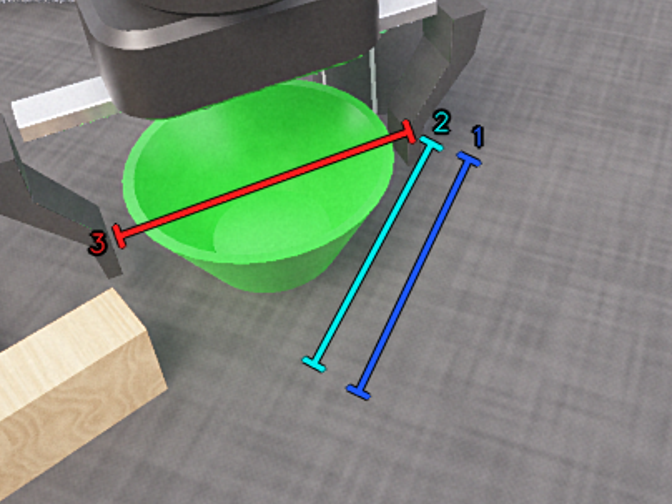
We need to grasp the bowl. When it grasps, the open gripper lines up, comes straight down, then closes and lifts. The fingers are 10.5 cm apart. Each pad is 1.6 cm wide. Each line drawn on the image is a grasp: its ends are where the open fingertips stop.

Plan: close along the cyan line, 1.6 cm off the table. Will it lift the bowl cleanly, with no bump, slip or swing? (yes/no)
no
